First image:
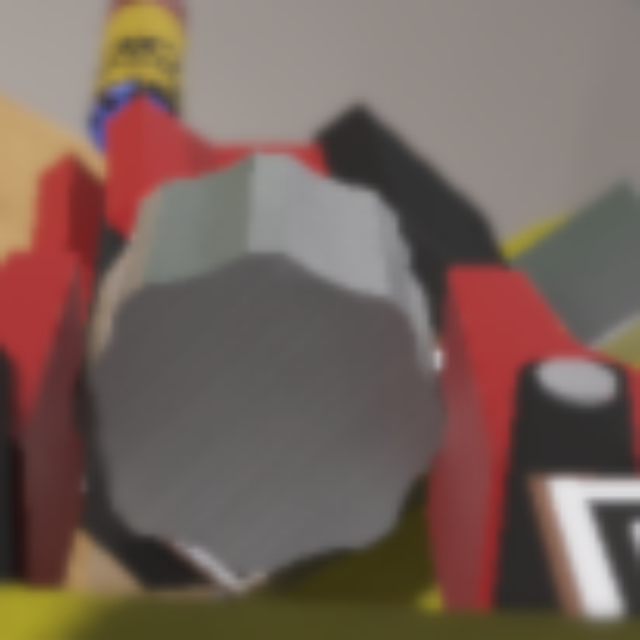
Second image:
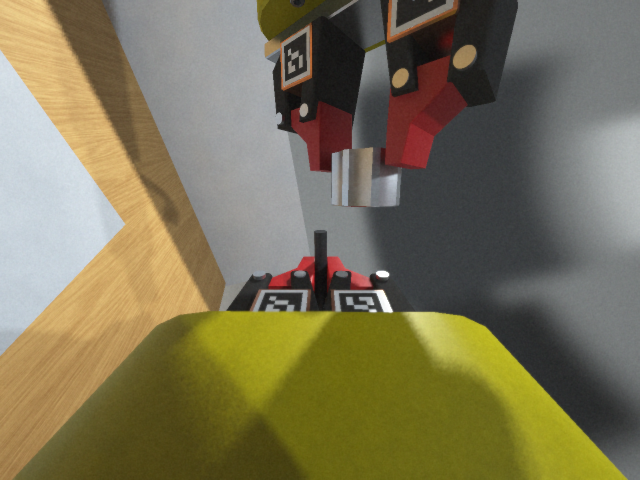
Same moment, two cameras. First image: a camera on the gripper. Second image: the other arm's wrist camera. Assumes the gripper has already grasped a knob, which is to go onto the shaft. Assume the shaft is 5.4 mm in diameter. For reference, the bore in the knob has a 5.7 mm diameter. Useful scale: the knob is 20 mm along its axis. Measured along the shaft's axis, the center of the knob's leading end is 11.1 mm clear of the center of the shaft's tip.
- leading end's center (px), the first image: (263, 297)
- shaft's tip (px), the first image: (111, 339)
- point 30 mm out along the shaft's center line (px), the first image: (88, 552)
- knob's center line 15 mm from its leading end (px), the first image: (259, 387)
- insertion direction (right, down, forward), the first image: [-0.02, -0.42, 0.91]
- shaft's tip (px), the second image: (320, 231)
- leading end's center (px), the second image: (364, 204)
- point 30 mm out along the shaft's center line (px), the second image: (319, 155)
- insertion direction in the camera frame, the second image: [0.01, 0.95, 0.30]
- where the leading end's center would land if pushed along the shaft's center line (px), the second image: (363, 231)
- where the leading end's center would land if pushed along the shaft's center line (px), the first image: (258, 235)
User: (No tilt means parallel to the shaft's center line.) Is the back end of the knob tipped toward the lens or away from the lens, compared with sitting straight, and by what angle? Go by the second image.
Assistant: Away from the lens, 5°
